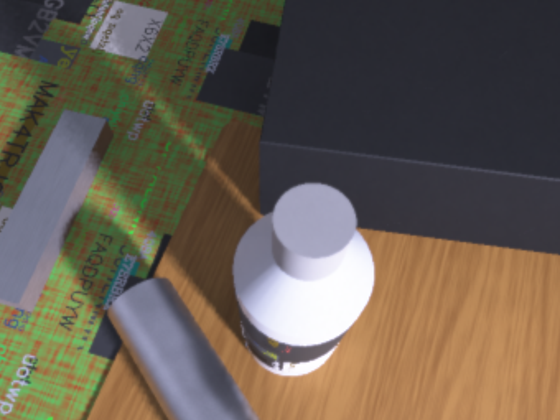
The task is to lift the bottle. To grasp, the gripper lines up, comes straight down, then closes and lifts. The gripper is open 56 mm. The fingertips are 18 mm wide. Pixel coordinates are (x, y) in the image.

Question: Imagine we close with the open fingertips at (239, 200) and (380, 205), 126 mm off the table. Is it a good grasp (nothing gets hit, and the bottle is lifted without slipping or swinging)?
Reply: No.
